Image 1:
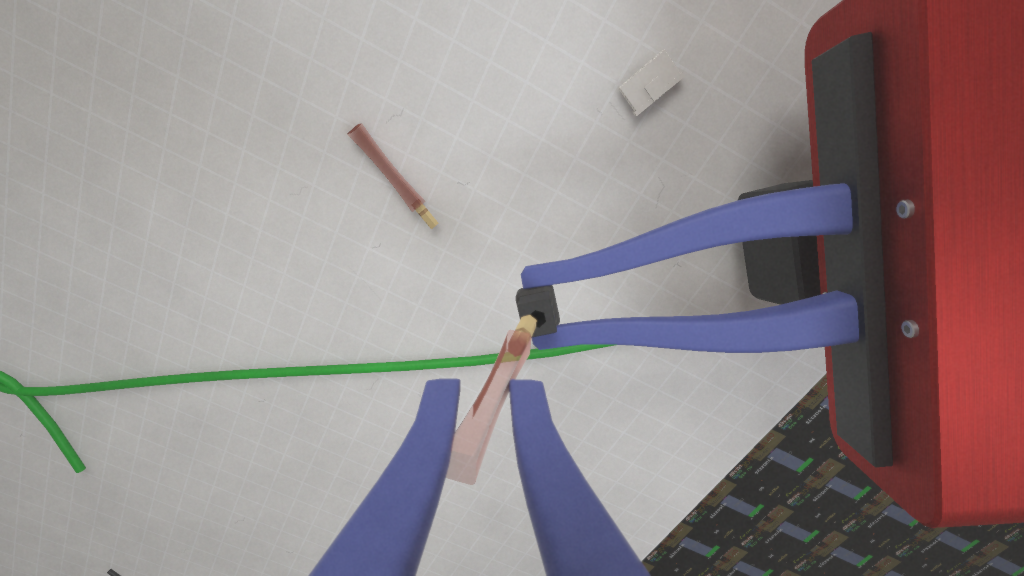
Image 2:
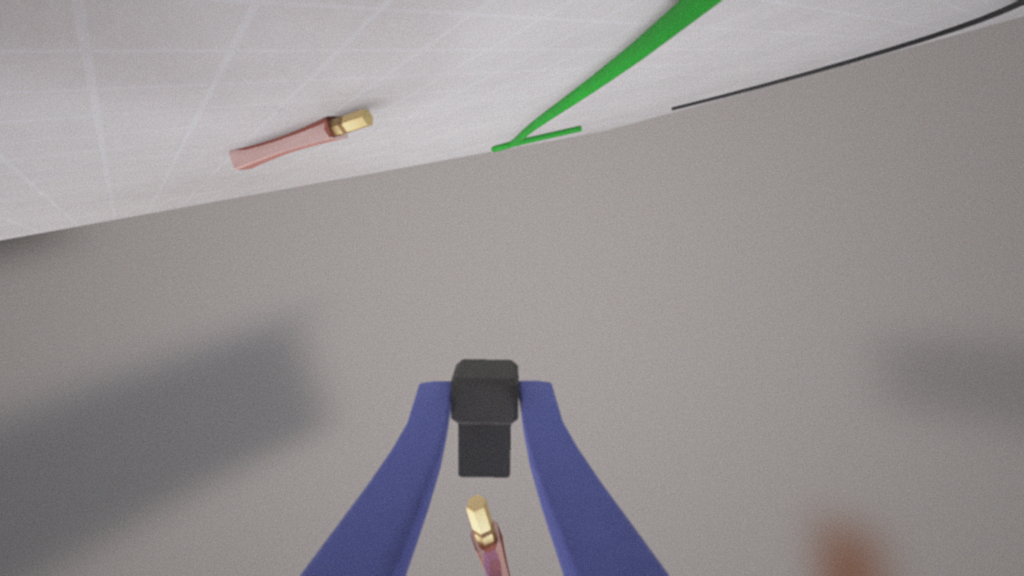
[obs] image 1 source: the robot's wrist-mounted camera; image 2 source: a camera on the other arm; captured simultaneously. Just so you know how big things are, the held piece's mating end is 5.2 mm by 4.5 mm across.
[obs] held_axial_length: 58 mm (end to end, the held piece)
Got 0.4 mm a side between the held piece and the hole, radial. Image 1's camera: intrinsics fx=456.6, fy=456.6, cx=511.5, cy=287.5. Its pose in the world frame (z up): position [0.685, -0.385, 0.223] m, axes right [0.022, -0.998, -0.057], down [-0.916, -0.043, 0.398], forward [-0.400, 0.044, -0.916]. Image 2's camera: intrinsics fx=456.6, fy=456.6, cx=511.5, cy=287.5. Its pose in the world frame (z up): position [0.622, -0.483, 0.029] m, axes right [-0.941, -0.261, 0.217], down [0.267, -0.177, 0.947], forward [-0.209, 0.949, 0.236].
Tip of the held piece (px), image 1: (528,322)
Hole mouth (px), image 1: (537,318)
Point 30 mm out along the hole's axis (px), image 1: (535,345)
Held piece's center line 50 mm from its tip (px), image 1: (472,438)
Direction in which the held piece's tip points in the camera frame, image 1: [0.26, -0.40, 0.88]
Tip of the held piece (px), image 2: (476,502)
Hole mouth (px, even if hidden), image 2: (485,464)
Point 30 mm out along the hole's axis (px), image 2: (484,574)
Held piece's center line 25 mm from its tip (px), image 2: (496,566)
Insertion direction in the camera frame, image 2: [0.02, -0.98, -0.19]
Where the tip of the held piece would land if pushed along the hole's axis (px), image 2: (476,459)
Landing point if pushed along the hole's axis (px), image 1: (529,313)
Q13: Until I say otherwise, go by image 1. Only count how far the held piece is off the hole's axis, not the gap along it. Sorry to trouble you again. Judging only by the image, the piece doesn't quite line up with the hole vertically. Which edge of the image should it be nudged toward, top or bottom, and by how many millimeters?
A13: Bottom, 1.8 mm
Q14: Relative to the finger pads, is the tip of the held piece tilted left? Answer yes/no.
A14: No
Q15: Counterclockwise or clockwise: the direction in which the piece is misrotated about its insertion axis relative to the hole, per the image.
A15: clockwise
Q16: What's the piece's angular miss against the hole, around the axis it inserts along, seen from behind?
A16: 20 degrees clockwise
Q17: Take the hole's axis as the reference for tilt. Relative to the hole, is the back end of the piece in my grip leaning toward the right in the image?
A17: No
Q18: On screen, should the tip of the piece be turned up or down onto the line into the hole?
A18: down
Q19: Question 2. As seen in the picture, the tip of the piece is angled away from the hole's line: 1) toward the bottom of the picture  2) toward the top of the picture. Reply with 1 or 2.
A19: 2
